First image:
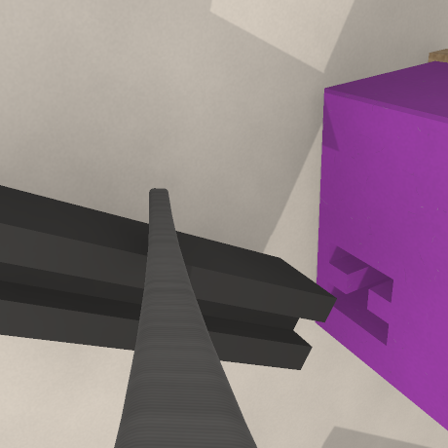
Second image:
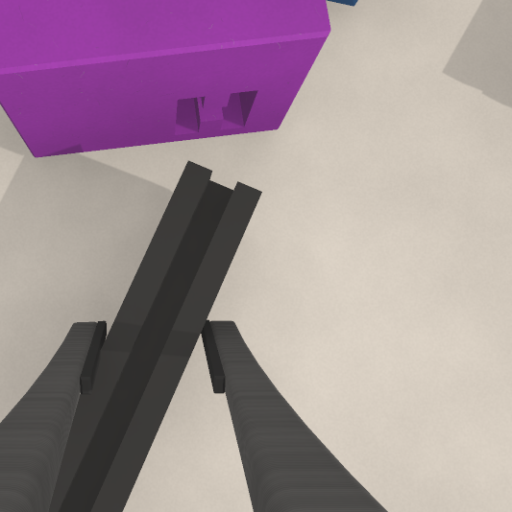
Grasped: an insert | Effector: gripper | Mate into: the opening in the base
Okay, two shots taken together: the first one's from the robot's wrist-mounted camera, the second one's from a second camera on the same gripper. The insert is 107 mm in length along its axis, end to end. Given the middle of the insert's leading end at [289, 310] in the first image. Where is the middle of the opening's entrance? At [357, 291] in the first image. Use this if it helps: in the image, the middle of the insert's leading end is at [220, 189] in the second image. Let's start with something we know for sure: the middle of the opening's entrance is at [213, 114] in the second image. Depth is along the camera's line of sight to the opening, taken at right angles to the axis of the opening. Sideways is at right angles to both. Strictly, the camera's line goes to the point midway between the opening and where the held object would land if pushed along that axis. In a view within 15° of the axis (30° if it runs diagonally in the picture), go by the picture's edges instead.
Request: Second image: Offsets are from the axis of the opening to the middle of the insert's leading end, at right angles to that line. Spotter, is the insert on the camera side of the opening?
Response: No

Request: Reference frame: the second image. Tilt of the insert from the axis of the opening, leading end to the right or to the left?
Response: right

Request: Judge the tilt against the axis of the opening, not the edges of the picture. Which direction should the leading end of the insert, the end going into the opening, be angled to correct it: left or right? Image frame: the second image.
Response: left

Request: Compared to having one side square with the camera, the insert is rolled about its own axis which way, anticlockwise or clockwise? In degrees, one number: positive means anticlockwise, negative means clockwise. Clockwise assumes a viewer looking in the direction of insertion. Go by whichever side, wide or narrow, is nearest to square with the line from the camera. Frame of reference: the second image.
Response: 1.3

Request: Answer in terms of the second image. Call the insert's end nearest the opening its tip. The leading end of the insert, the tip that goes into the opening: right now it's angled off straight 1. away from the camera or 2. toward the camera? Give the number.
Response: 1

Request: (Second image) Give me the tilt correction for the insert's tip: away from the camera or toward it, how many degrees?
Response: Toward the camera, 6.2°

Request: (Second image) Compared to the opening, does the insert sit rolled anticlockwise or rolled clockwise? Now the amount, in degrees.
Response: 0.0°
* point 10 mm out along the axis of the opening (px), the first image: [328, 303]
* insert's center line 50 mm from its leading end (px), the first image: [132, 280]
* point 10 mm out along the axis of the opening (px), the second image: [218, 148]
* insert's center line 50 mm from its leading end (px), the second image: [145, 356]
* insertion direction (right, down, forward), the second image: [-0.12, -0.98, 0.13]
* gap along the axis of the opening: 21.1 mm
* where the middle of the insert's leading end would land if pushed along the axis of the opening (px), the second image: [209, 117]
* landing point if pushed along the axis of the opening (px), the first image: [352, 285]
